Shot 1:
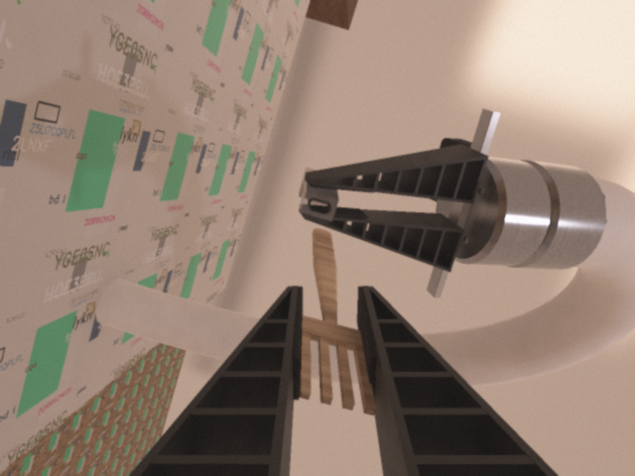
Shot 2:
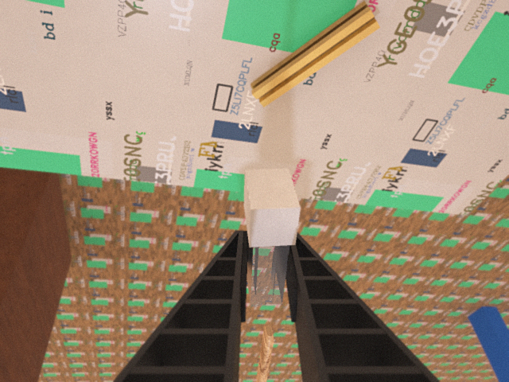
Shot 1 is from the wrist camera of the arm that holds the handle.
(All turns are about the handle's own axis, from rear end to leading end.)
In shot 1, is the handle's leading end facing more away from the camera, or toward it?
Away
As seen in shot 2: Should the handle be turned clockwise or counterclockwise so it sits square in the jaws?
Clockwise
